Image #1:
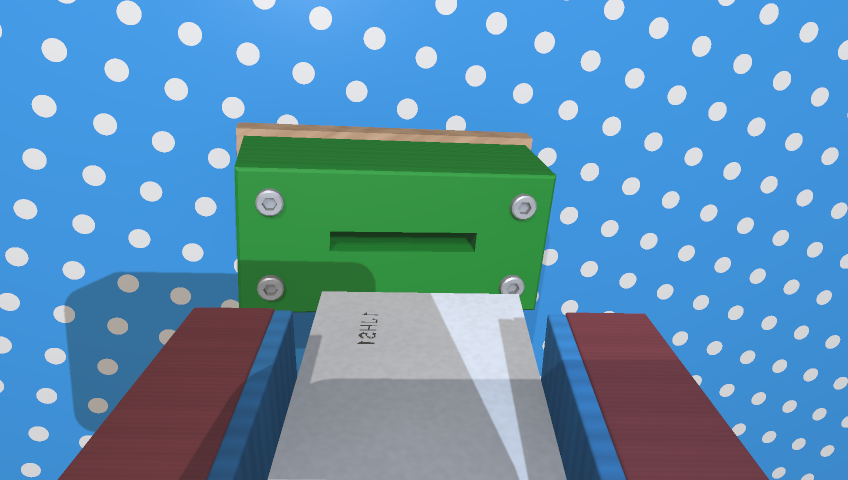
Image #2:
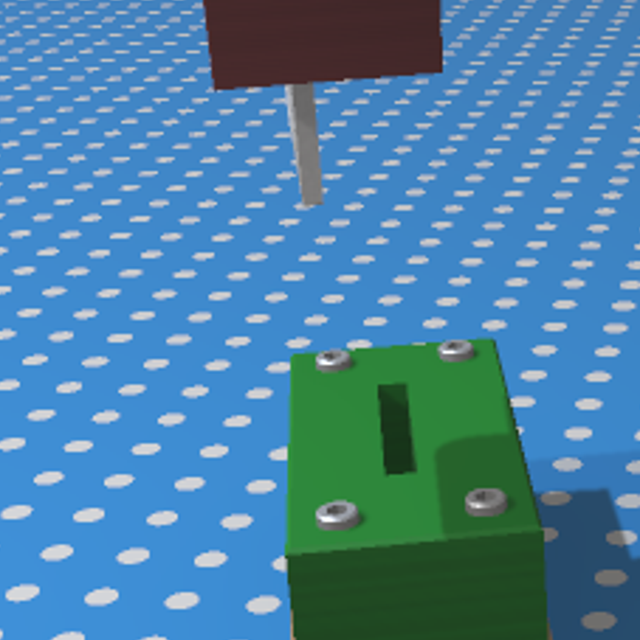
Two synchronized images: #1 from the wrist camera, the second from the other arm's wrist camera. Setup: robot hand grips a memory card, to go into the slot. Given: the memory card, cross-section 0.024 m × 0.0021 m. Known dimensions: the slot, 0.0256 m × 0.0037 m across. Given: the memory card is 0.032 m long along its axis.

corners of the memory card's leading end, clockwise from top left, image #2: (287, 113), (306, 112), (323, 205), (303, 207)

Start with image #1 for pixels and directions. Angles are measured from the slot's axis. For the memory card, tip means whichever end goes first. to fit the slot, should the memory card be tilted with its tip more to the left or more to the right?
left

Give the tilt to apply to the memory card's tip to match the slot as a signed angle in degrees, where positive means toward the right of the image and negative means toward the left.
-9°
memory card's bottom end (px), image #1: (420, 299)
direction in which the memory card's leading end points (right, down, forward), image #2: [-0.01, 0.86, 0.52]
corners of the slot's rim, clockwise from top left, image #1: (330, 231), (477, 233), (474, 251), (329, 251)
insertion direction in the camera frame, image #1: [-0.16, -0.40, 0.90]
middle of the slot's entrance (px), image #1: (404, 241)
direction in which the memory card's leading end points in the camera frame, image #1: [0.00, -0.41, 0.91]

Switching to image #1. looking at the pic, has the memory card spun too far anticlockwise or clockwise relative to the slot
anticlockwise

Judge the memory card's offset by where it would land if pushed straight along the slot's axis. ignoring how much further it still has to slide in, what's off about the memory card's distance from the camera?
it's too close

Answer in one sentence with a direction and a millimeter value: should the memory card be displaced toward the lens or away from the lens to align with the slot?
It should be displaced 8.2 mm away from the lens.
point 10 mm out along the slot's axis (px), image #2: (390, 348)
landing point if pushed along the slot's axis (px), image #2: (331, 442)
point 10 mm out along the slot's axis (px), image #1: (412, 267)
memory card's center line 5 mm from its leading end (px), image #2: (301, 115)
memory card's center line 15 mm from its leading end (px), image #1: (419, 370)

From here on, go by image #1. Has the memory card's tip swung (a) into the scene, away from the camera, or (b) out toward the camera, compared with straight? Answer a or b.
a

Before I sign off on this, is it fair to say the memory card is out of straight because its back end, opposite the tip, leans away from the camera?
No
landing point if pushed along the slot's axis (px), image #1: (389, 200)
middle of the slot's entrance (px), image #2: (396, 426)
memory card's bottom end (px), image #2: (304, 157)

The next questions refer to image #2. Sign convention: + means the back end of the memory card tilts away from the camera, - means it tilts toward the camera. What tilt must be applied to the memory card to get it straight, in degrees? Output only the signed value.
+9
